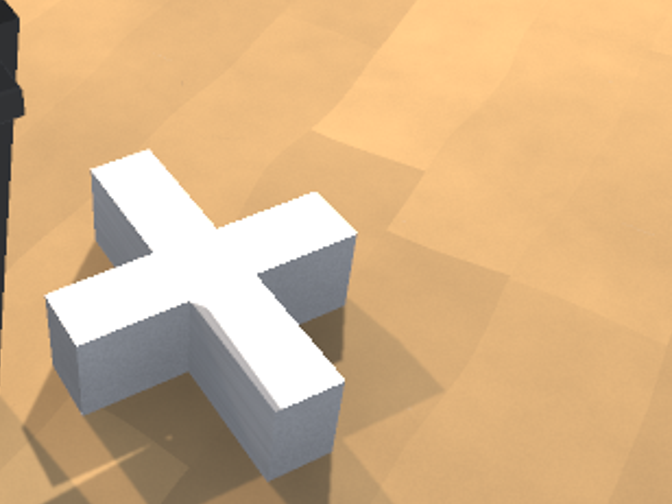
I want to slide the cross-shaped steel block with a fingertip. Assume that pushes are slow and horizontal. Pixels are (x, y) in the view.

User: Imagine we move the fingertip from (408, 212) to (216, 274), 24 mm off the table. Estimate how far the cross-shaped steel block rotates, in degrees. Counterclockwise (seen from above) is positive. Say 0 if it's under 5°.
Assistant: 0
